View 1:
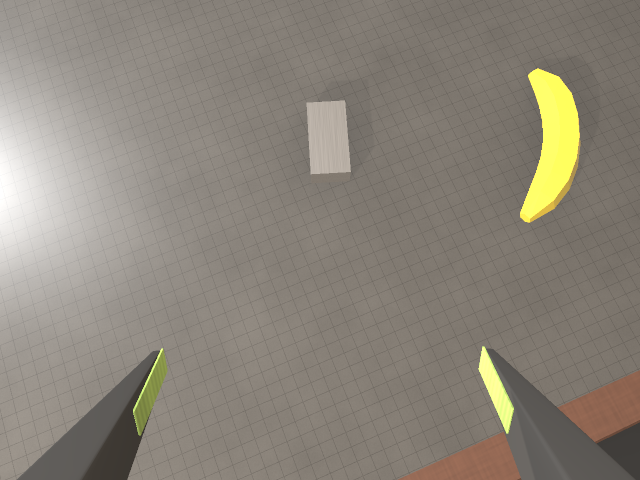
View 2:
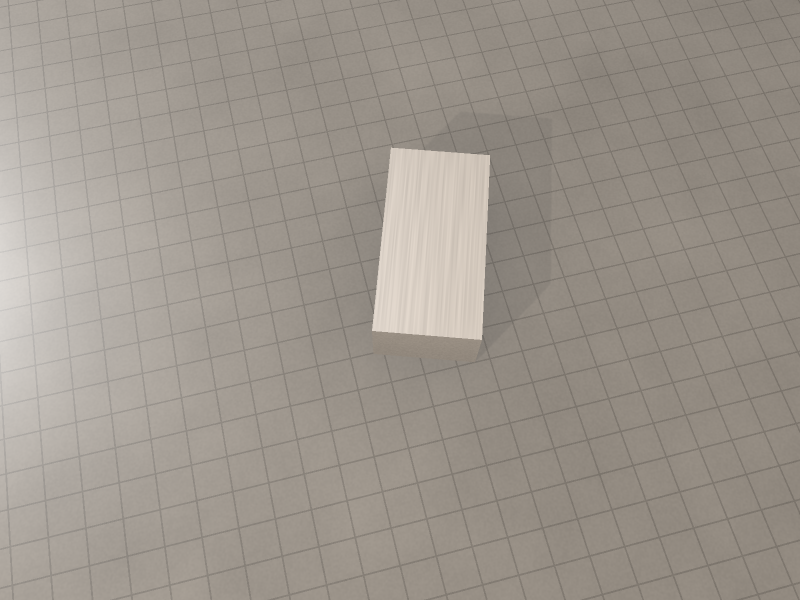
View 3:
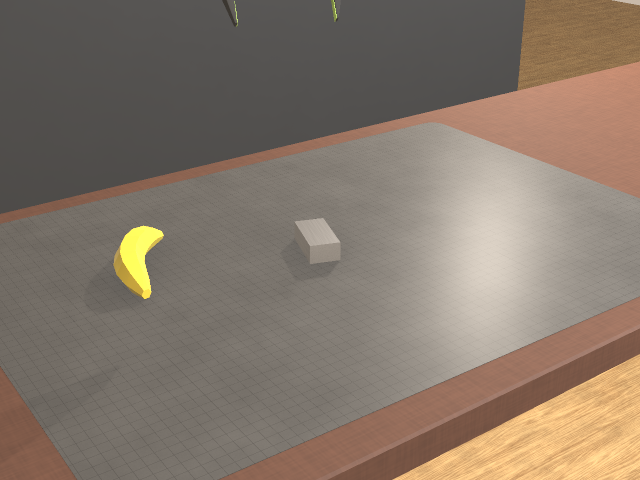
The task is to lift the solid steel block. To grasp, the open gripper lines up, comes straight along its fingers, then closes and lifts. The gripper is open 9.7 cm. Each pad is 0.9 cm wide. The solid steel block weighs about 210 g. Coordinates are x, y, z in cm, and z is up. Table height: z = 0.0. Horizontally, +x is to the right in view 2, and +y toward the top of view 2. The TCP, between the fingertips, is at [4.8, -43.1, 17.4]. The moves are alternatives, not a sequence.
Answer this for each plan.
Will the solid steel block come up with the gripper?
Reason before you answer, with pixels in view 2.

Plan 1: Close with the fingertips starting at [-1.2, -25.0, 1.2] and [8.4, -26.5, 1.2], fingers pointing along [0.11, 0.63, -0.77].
Open fingertips: [131, 143] and [468, 194]
Their height above the table: 1.2 cm
Way in: a finger hits the solid steel block at [467, 216].
Answer: No

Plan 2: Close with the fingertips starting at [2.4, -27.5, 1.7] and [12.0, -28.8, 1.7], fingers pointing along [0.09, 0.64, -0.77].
Open fingertips: [246, 214] and [610, 260]
Their height above the table: 1.7 cm
Way in: clear.
The fingers overlap it by 0.4 cm from their tips.
Width at the pads: 2.7 cm
Once gripped, the pads press on it head-on.
Weight: about 210 g
Center of mass: [432, 253]
The pads can hold that.
Answer: Yes

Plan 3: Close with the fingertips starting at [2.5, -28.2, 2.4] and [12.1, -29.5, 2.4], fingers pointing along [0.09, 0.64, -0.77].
Open fingertips: [242, 223] and [623, 272]
Their height above the table: 2.4 cm
Way in: clear.
Between the pads: nothing. They close 0.5 cm short of it.
Answer: No

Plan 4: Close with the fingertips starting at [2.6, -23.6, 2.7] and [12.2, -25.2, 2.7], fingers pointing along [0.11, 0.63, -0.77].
Open fingertips: [259, 74] and [611, 125]
Their height above the table: 2.7 cm
Way in: clear.
Between the pads: nothing. They close 1.0 cm to the side of it.
Answer: No

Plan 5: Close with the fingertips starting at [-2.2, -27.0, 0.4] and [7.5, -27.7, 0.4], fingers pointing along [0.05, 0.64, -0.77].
Open fingertips: [95, 220] and [435, 246]
Their height above the table: 0.4 cm
Way in: a finger hits the solid steel block at [436, 279].
Answer: No
